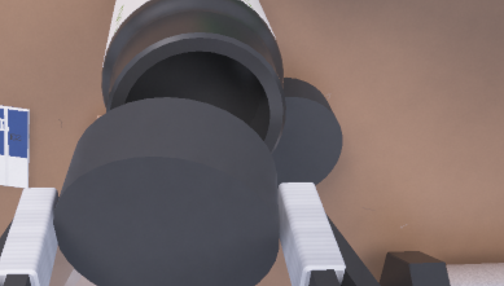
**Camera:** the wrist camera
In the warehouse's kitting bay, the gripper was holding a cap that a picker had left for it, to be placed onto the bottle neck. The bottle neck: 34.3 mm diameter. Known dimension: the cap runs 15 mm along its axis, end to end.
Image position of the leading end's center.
(172, 182)
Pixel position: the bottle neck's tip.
(195, 123)
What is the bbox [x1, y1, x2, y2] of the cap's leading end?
[72, 96, 276, 248]
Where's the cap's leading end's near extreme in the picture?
(162, 96)
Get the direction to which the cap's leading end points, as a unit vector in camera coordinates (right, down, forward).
[0.13, -0.73, 0.67]
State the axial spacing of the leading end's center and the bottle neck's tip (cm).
0.6 cm
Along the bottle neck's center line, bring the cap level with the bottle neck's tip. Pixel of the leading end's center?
(171, 164)
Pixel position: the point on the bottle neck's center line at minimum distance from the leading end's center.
(197, 139)
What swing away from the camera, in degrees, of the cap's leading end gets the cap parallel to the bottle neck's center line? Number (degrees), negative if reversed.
9
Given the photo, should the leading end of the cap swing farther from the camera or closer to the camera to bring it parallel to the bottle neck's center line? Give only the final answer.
farther
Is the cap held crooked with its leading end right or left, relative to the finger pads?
right
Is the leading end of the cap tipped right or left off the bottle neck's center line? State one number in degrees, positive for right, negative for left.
7
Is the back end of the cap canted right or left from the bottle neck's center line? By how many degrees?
left, 7 degrees
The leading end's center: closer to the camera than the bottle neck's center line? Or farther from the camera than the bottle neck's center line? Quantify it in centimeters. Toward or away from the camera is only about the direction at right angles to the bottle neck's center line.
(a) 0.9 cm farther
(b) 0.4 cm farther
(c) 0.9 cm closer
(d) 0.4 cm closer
a
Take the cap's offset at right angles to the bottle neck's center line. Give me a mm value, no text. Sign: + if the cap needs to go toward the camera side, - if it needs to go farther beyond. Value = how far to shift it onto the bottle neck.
9
